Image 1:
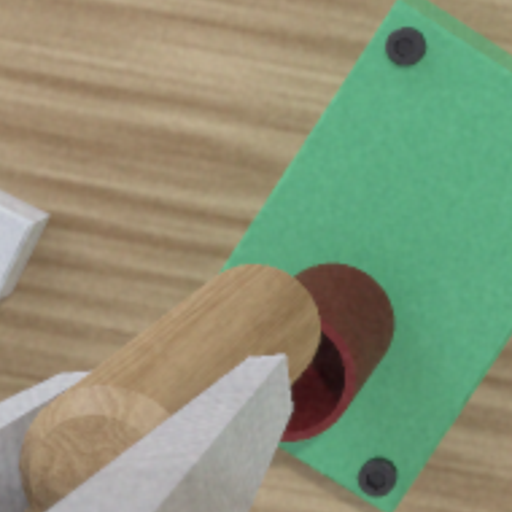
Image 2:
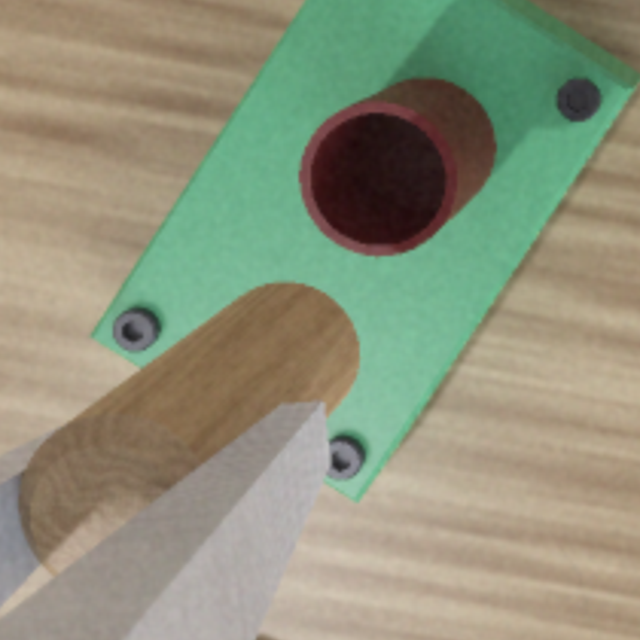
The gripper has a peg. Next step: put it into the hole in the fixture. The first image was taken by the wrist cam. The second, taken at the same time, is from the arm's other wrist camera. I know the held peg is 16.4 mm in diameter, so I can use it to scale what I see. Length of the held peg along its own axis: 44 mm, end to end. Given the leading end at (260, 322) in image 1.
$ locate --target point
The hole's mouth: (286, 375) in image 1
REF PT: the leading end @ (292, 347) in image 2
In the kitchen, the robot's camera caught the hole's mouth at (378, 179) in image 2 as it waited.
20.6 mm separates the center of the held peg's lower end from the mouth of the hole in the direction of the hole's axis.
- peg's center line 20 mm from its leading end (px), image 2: (222, 411)
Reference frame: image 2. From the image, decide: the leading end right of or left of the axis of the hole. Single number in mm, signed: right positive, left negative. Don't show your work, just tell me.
-4
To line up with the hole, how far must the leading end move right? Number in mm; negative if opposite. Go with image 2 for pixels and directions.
4
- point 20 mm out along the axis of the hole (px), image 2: (326, 215)
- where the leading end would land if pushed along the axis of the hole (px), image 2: (349, 295)
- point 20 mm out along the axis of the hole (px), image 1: (235, 433)
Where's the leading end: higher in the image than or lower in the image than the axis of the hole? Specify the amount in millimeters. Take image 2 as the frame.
15 mm lower
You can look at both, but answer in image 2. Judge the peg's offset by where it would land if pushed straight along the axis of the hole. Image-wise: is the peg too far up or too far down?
Too far down
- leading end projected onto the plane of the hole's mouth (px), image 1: (311, 274)
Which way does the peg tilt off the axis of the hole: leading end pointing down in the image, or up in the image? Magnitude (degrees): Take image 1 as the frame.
0°
